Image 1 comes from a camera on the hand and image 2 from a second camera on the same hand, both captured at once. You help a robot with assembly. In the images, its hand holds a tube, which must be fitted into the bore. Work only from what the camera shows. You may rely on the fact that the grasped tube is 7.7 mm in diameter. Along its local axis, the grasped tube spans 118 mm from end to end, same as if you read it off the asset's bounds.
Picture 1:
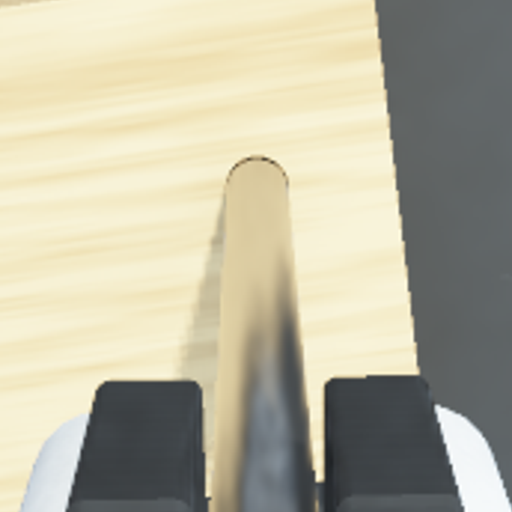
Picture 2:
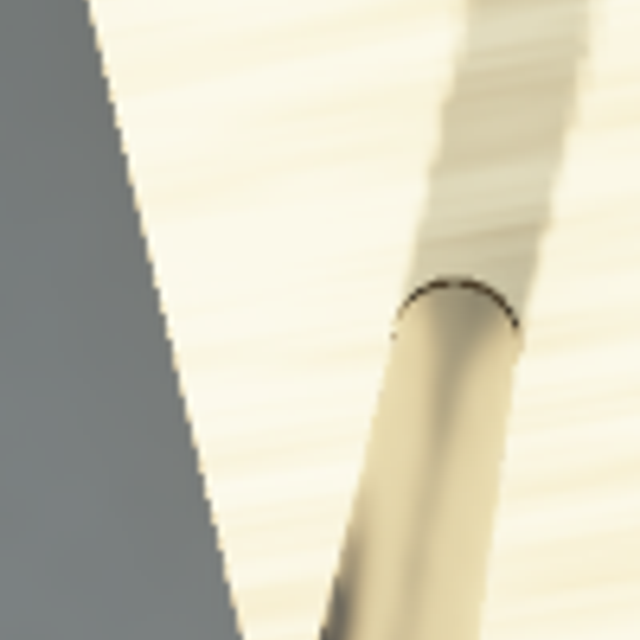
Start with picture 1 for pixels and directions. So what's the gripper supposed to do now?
It's lined up and straight, so slide it straight in.
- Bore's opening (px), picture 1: (257, 187)
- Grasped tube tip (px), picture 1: (257, 190)
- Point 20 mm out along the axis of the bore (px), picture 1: (257, 229)
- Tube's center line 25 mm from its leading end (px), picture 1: (258, 244)
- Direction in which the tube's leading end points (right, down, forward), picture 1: [-0.03, -0.40, 0.92]
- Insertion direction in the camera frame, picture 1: [-0.02, -0.40, 0.92]
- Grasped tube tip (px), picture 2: (455, 347)
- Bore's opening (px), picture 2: (456, 340)
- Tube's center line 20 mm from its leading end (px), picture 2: (435, 453)
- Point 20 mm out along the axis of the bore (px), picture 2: (437, 446)
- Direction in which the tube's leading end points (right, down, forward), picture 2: [-0.01, -0.46, 0.89]
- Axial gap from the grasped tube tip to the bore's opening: 1.4 mm
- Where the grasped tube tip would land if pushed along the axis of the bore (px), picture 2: (456, 340)
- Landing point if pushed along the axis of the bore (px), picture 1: (257, 187)
